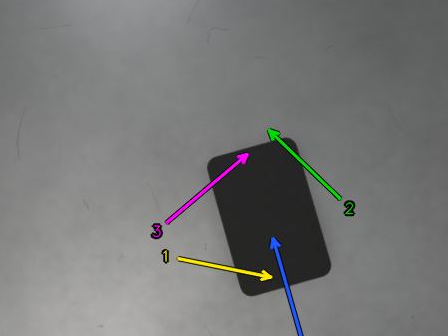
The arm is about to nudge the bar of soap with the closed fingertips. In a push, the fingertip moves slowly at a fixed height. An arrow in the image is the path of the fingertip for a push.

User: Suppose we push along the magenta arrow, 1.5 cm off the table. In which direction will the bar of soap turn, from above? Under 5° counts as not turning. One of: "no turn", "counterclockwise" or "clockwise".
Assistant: clockwise
